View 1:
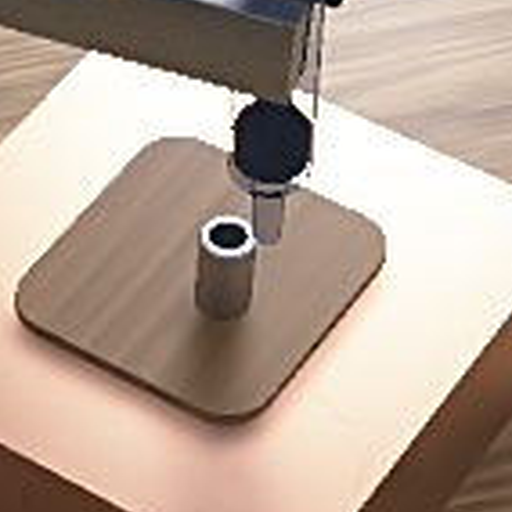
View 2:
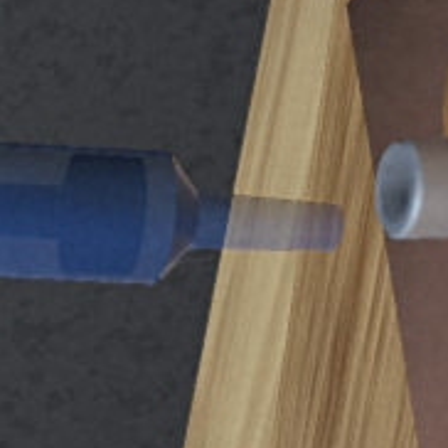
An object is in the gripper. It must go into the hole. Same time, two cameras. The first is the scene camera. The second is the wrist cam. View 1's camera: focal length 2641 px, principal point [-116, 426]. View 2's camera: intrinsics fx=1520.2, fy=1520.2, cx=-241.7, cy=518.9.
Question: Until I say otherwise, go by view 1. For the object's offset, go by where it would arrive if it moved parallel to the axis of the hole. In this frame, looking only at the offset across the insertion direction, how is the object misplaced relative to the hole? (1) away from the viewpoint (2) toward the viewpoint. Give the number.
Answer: 2
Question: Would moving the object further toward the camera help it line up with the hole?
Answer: No
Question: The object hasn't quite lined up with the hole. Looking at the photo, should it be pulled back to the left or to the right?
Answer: It should be pulled back to the left.
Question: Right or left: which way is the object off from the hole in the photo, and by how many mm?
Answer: Right, 5.7 mm
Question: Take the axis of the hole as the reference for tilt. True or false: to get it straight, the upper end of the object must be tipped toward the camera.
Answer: False
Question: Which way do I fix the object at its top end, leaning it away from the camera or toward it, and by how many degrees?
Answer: Away from the camera, 6°
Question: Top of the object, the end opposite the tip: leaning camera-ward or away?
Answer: Camera-ward
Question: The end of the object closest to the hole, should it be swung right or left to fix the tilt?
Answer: It should be swung left.
